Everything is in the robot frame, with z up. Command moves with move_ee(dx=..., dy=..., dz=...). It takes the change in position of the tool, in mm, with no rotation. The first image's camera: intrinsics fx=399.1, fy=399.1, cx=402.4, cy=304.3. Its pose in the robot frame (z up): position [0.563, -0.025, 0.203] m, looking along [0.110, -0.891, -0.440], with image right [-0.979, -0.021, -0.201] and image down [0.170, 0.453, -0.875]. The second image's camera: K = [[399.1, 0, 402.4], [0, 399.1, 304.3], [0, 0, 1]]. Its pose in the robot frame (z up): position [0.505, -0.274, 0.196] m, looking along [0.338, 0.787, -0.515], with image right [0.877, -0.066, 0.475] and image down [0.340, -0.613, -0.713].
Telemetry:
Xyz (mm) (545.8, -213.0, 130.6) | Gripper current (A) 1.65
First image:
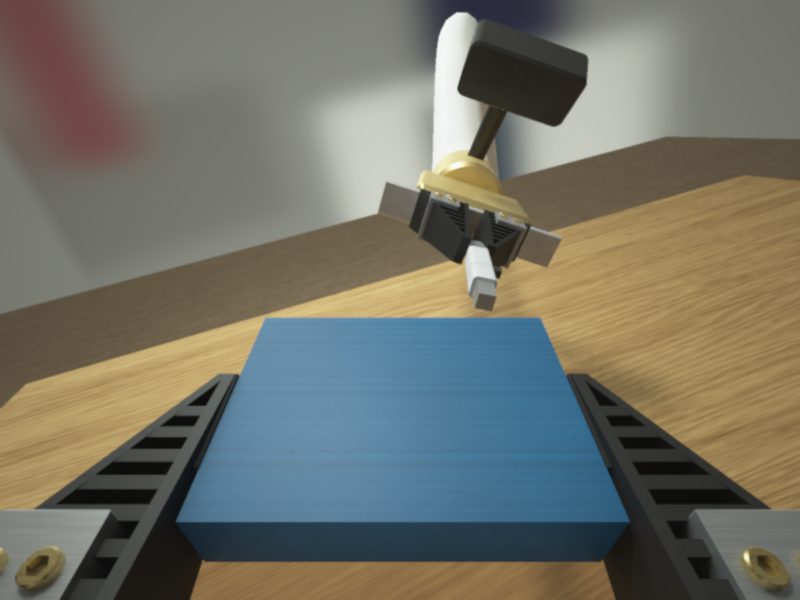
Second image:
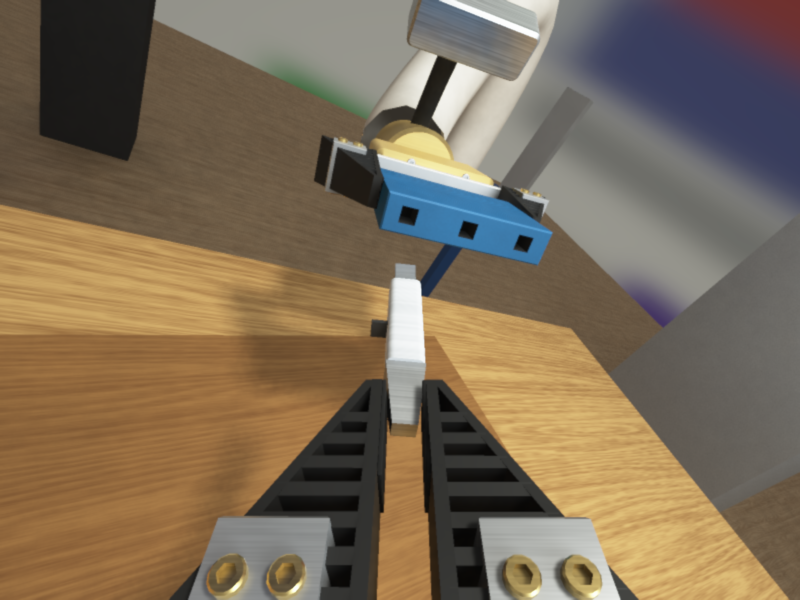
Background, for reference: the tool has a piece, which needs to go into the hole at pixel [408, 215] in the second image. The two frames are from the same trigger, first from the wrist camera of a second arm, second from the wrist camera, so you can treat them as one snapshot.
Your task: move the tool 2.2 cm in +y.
move_ee(dx=0.0, dy=22.0, dz=0.0)
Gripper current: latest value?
1.65 A
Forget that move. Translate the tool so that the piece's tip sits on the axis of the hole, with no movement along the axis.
move_ee(dx=0.8, dy=2.1, dz=12.0)
